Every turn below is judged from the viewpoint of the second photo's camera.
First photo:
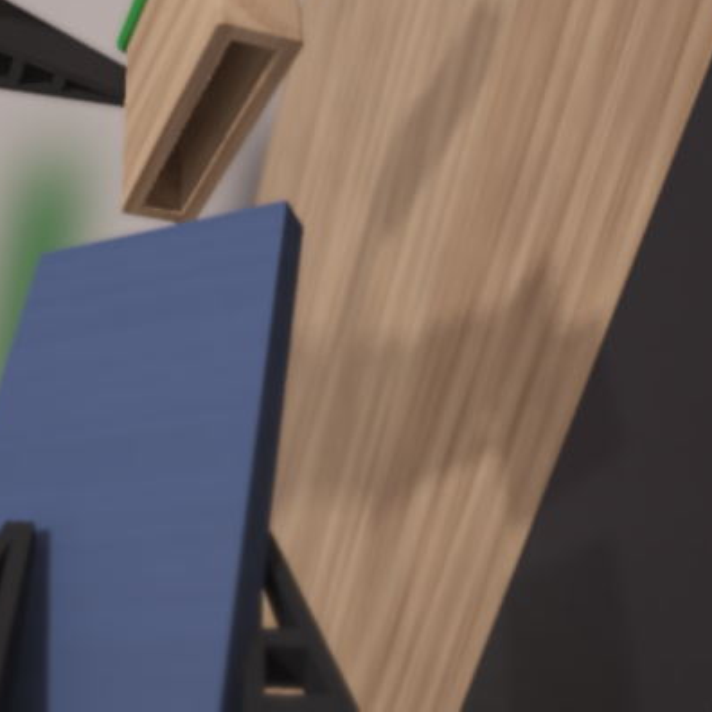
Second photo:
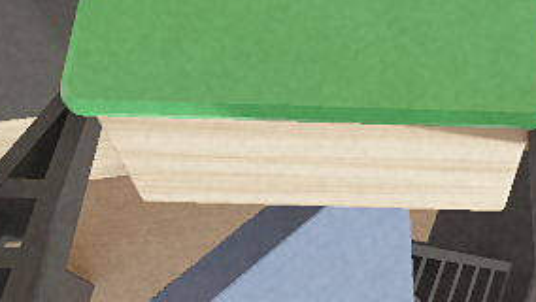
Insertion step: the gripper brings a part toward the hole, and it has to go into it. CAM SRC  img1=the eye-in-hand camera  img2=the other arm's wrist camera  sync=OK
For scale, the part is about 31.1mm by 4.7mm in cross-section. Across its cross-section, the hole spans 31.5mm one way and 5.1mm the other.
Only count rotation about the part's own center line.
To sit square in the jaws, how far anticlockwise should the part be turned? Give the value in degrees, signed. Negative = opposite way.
28
